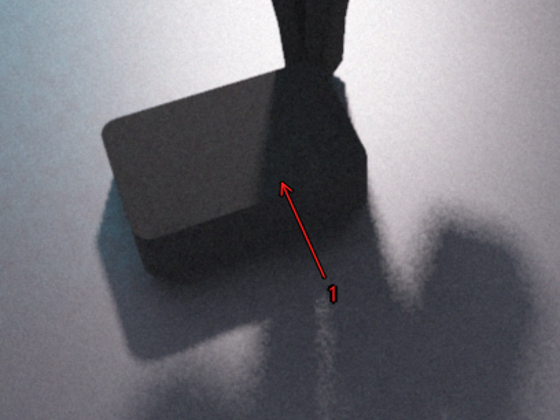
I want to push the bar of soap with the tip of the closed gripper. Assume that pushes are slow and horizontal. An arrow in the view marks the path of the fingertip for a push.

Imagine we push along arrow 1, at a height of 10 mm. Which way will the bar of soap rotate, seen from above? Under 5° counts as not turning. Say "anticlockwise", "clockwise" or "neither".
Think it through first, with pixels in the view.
The push goes from (324, 277) to (282, 183).
In the view, it goes mostly up.
The center of mass is at (236, 164). Projected to the push's height, it's at (237, 169).
The push's line passes right of the center of mass.
Pushing up, right of the center of mass, turns it counterclockwise.
Answer: anticlockwise
